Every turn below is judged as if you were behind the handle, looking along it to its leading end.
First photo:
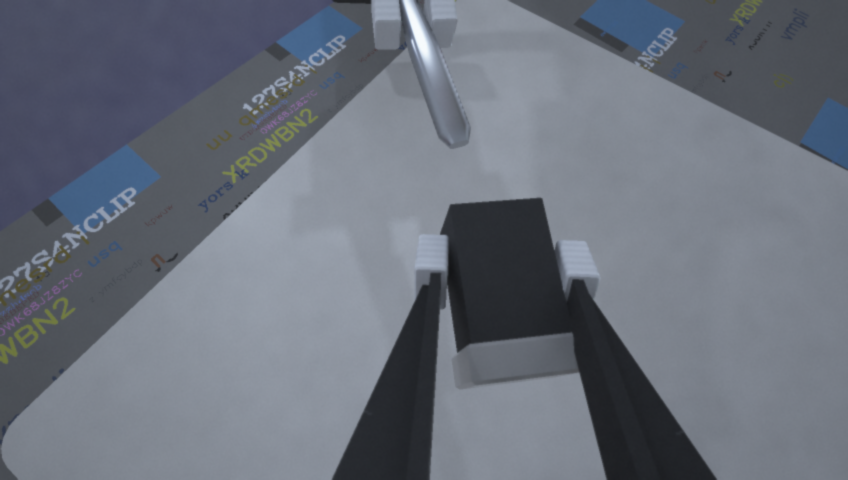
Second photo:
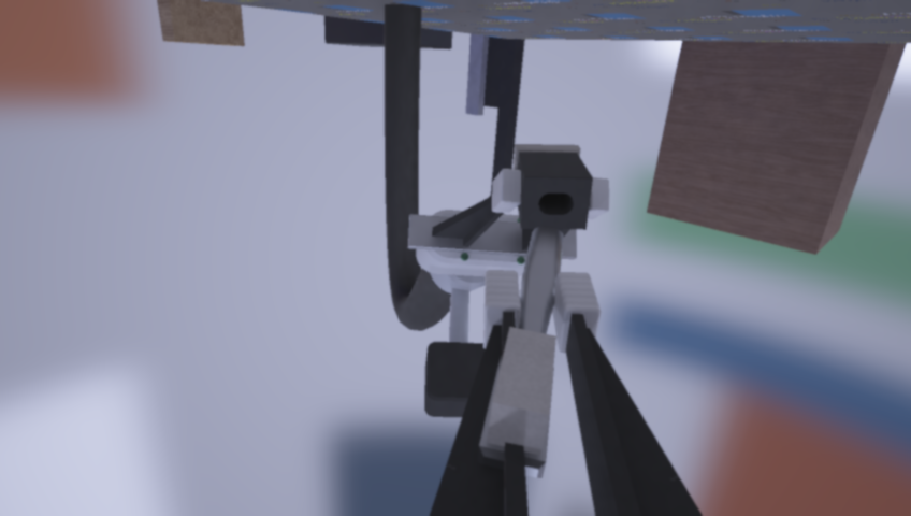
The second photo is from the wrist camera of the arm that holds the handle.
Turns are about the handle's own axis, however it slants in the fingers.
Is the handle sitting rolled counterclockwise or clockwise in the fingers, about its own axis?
clockwise

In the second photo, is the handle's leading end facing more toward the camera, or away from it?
away

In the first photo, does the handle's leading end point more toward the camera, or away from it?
toward

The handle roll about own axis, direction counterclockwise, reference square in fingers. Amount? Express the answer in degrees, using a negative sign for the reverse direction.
-4
